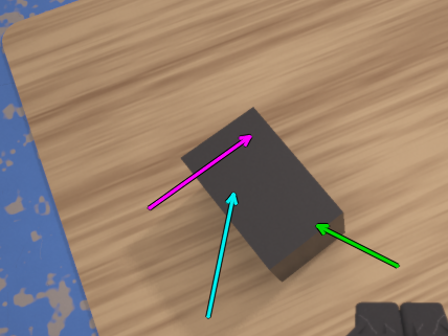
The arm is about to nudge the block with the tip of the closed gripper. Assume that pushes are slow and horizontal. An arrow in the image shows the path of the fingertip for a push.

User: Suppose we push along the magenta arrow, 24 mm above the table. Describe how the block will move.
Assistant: It slides, and turns clockwise by about 50° (seen from above).
